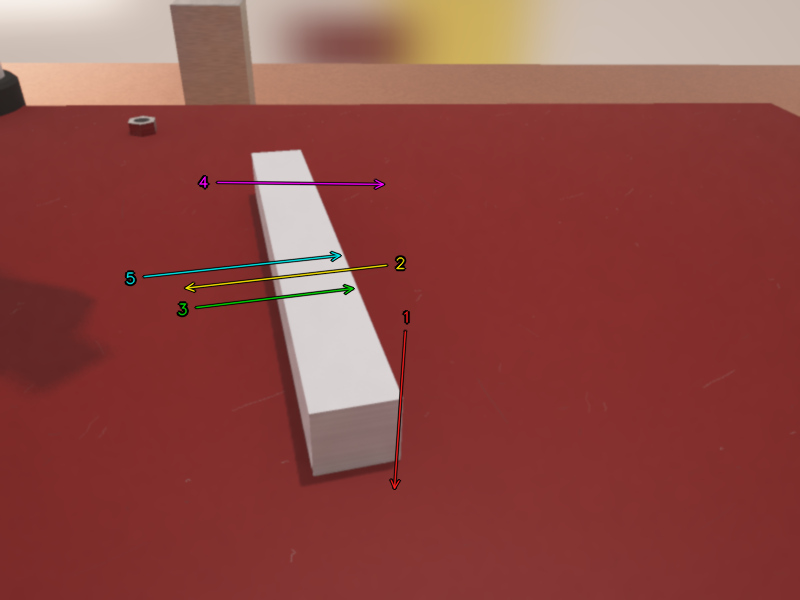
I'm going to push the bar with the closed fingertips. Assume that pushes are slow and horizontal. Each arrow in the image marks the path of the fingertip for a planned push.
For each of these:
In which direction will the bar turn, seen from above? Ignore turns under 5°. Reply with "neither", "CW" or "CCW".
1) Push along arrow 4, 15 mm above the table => CW
